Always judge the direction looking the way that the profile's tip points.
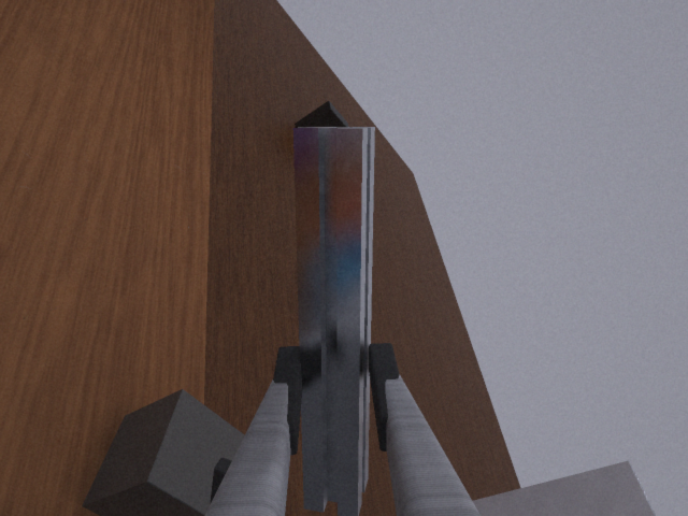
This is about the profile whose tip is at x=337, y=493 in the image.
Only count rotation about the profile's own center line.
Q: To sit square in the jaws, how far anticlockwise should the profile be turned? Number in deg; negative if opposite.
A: 15
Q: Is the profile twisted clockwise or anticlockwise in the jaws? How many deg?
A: 15 degrees clockwise
